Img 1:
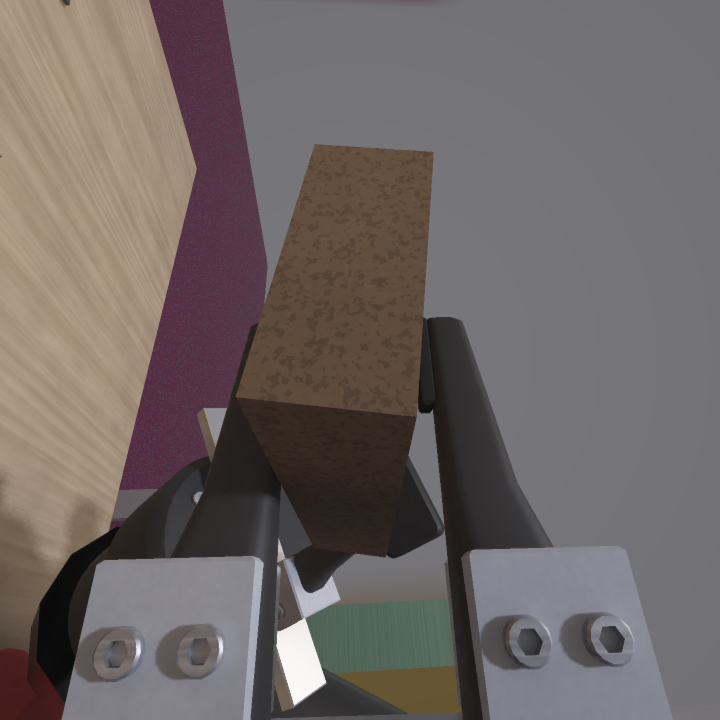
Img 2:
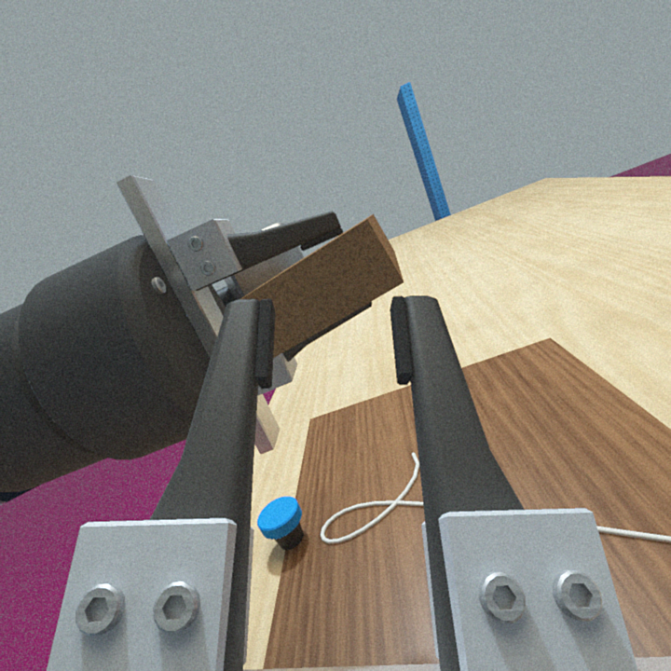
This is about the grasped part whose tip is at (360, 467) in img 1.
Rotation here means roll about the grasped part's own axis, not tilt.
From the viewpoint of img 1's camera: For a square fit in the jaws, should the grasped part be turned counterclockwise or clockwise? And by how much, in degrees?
9° counterclockwise
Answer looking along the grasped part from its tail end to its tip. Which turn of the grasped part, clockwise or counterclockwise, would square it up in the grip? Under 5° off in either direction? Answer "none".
counterclockwise
